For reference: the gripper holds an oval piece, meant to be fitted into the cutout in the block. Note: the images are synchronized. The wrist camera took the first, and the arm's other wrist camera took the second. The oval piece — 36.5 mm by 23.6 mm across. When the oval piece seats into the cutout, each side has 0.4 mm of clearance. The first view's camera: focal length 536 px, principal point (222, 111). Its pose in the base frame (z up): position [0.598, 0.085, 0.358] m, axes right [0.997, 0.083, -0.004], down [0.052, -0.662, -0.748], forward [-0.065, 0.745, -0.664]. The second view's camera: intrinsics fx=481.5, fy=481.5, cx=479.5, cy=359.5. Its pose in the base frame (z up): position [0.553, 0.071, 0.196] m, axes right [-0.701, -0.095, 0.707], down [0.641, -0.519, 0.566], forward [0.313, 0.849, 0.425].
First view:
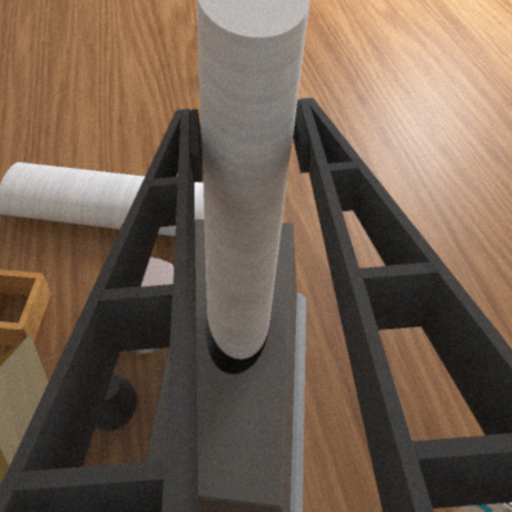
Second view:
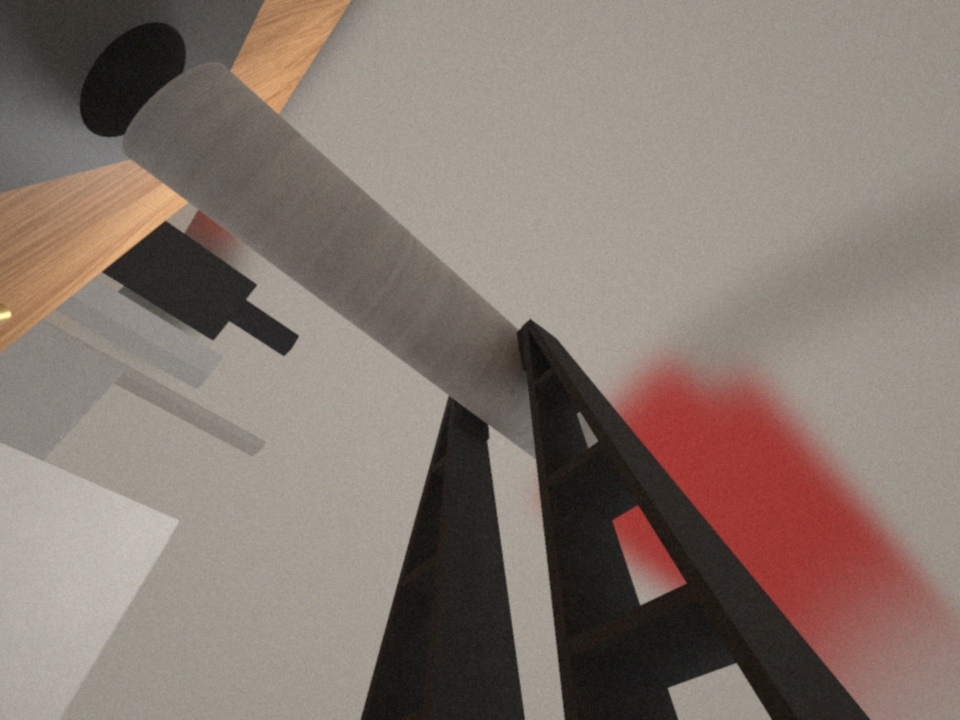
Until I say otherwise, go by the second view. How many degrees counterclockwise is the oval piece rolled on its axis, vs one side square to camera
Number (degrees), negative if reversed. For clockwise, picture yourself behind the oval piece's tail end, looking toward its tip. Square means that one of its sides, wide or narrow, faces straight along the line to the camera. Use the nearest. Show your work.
Across its tip, its midline runs from (155, 152) to (206, 63)
Square to the camera, that would run from (143, 154) to (215, 65)
So it's rolled about 27° counterclockwise
Answer: +27

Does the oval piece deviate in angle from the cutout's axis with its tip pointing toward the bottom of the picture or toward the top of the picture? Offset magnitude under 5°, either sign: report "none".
up

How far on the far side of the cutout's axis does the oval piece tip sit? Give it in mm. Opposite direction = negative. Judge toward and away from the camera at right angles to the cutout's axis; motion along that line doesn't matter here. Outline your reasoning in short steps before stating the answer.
The second view: tip at (179, 109), cutout at (139, 82)
The first view: tip at (238, 310), cutout at (237, 325)
Let g be the gap along the axis, d the offset away from the second view's camera, and s the offset downward in the second view
s ≈ 0.1 mm
In the second view it looks 7.4 mm out along the axis: 0.95 g + 0.33 d = 7.4
In the first view it looks 5.0 mm out along the axis: 0.47 g + 0.75 d - 0.47 s = 5.0
Solving: g = 7.0 mm, d = 2.4 mm
Answer: +2.4

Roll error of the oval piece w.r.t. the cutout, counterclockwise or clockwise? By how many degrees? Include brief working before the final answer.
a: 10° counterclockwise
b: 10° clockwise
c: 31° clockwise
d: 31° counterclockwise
Across its tip, its midline runs from (155, 152) to (206, 63)
Matched to the cutout, that would run from (150, 154) to (211, 62)
So it's rolled about 10° counterclockwise
Answer: a

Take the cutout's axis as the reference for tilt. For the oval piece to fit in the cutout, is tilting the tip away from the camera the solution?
Yes

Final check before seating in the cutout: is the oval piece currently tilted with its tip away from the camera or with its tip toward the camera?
It is tilted with its tip 2° toward the camera.
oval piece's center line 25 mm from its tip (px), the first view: (239, 274)
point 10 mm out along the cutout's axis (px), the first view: (234, 311)
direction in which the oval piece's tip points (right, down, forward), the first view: [0.00, 0.74, 0.67]
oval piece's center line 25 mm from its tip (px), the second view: (285, 197)
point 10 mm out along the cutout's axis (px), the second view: (191, 117)
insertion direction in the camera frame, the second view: [-0.78, -0.49, -0.39]
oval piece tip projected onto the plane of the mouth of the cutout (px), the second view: (144, 85)
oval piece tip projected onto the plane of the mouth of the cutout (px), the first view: (239, 319)
